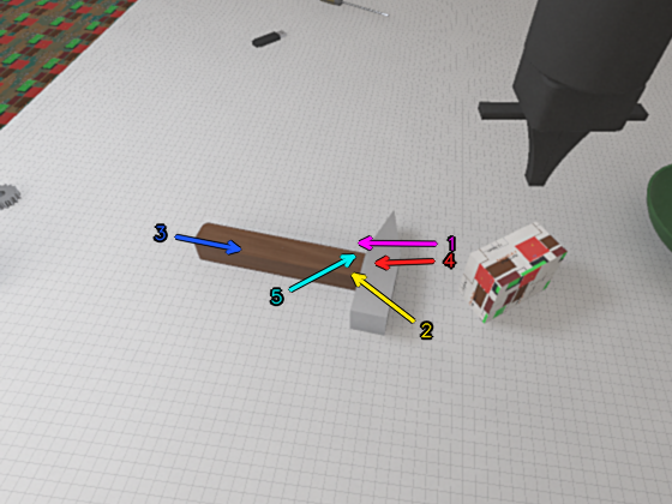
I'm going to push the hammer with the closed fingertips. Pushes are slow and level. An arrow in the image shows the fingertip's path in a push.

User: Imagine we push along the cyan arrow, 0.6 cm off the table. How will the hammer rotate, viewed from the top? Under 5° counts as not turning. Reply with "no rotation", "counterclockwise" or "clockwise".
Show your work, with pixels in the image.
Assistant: The push goes from (290, 289) to (353, 256).
In the image, it goes mostly right.
The center of mass is at (370, 275). Projected to the push's height, it's at (370, 280).
The push's line passes above the center of mass.
Pushing right, above the center of mass, turns it clockwise.
Answer: clockwise
